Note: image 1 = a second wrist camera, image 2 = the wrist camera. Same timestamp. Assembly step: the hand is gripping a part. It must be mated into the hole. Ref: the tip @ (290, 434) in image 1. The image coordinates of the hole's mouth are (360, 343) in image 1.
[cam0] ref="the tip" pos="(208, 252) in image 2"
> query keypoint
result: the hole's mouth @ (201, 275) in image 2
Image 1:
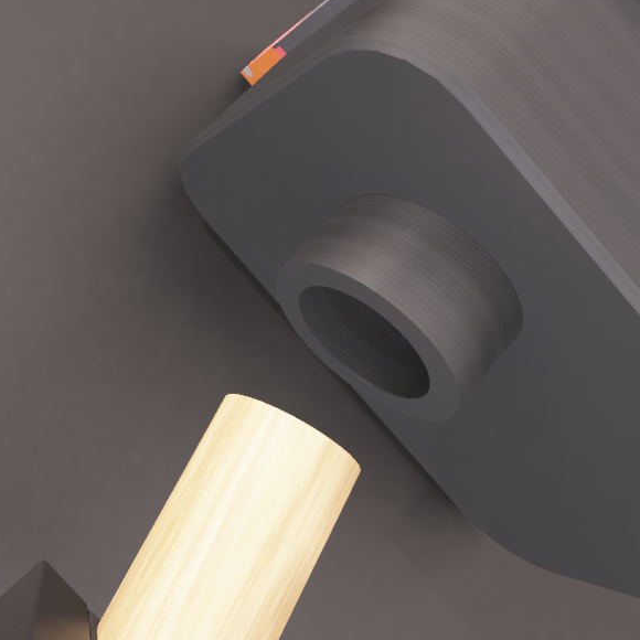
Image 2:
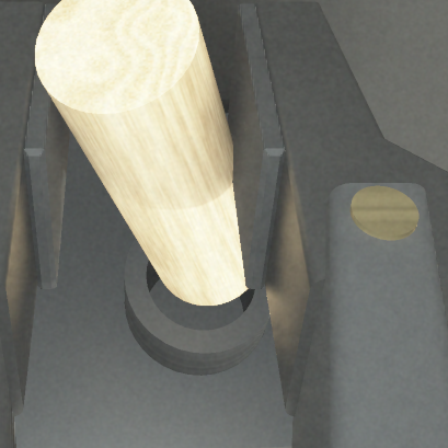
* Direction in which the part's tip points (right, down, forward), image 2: [0.23, 0.54, 0.81]
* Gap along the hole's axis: 13.1 mm
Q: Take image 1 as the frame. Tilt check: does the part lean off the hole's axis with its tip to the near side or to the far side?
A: Near side
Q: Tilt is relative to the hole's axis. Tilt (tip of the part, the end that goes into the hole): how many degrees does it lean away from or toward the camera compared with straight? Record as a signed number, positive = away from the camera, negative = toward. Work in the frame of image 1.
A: -4°
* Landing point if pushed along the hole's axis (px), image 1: (370, 342)
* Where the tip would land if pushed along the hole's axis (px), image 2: (201, 287)
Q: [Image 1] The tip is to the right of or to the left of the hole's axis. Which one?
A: Right
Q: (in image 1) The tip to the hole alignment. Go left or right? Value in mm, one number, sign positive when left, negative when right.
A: 0.7
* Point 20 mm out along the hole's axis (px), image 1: (236, 484)
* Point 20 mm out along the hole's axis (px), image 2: (211, 217)
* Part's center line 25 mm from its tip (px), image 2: (172, 169)
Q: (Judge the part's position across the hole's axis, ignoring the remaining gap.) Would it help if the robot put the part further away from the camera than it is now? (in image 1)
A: Yes
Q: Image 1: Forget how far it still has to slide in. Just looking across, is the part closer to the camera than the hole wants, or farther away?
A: closer
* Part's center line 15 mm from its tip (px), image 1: (217, 574)
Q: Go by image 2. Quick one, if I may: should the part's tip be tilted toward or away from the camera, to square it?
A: Toward
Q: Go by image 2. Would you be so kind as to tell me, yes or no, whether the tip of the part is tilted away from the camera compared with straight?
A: Yes
